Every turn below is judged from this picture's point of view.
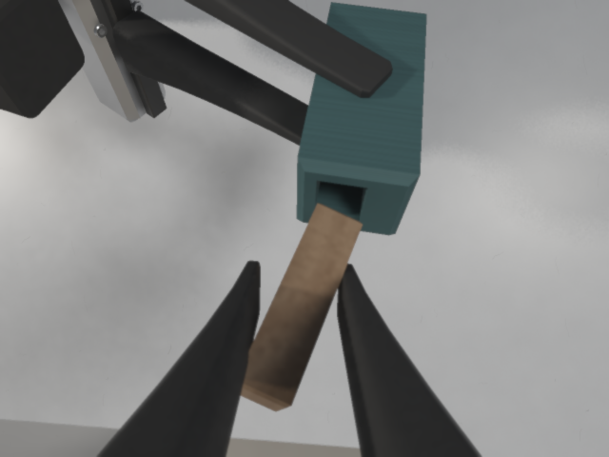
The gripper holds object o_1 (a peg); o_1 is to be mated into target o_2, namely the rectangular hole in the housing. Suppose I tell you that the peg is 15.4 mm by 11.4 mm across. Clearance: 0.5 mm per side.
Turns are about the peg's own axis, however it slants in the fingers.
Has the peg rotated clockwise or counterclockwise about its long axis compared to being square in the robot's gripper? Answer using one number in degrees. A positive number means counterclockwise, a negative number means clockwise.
-11
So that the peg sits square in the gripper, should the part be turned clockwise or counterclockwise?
counterclockwise
